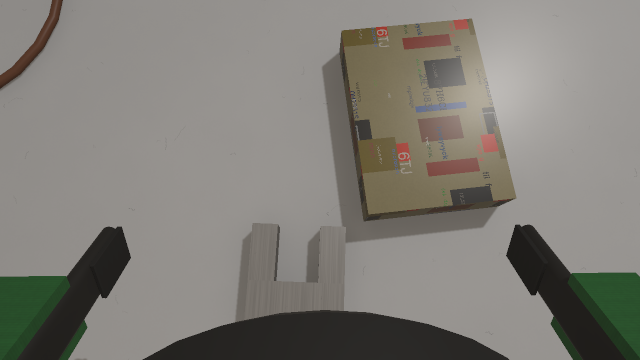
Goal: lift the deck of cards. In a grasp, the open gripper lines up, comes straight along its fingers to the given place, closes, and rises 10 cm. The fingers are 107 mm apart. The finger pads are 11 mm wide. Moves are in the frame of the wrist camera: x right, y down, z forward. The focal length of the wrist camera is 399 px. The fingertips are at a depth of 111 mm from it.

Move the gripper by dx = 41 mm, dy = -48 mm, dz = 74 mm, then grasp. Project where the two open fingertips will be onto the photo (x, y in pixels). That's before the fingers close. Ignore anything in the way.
[293, 113] and [522, 113]

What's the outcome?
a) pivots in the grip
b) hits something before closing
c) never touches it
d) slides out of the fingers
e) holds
e
